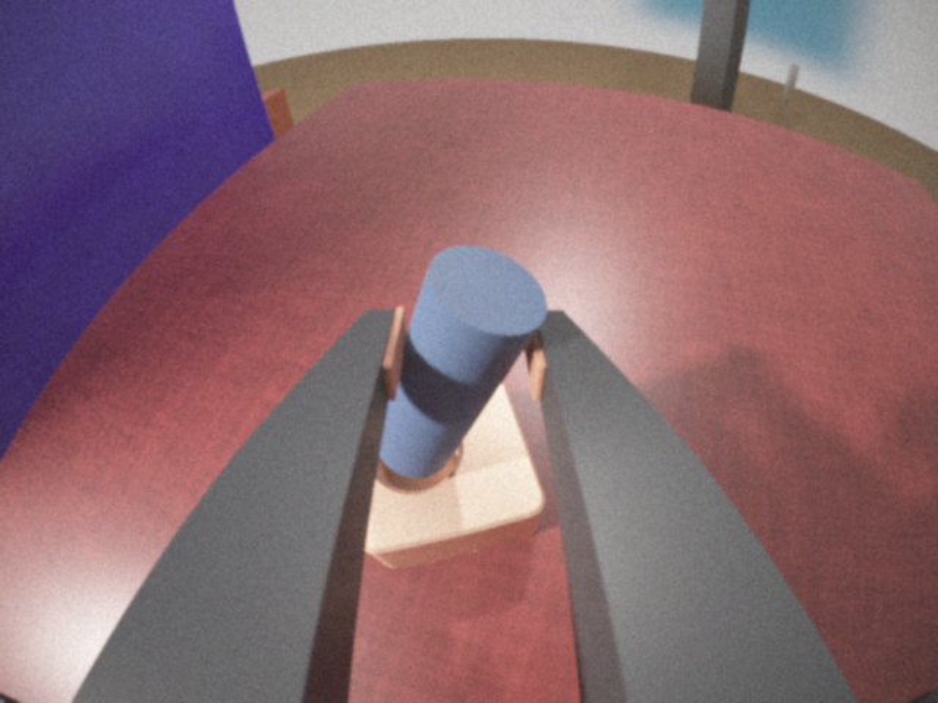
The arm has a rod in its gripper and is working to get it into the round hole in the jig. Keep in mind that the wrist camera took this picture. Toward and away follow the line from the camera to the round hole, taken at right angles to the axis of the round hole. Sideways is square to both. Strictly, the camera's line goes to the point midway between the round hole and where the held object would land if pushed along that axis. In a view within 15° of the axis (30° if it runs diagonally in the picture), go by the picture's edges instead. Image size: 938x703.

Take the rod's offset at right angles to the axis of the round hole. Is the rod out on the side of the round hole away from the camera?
No

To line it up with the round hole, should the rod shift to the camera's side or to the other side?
the other side

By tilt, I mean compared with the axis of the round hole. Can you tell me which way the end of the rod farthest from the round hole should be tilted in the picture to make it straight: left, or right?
Left

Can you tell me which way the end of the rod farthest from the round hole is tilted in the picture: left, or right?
Right

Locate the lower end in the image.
[414, 442]

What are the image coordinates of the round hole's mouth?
[414, 449]

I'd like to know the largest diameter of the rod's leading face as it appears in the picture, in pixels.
79

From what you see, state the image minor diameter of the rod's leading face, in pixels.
68

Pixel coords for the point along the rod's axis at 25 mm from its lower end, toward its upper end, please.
[433, 402]

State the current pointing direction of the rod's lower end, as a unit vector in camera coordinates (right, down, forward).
[-0.30, 0.62, 0.72]

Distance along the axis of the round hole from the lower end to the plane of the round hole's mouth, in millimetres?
7 mm

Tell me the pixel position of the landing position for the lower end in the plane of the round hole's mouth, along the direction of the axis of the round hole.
[418, 450]

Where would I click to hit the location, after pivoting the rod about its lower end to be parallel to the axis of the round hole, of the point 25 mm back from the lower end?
[398, 402]
